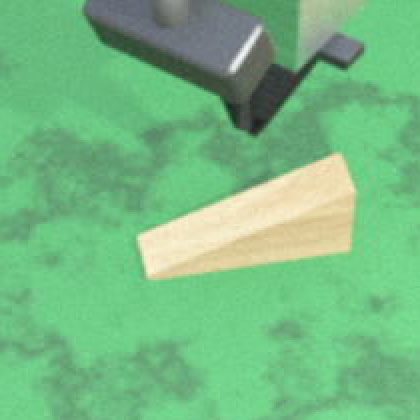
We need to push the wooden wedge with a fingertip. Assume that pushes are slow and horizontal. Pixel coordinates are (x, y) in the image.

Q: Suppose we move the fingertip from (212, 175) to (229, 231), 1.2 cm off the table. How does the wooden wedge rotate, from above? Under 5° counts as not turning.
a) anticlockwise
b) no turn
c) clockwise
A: a
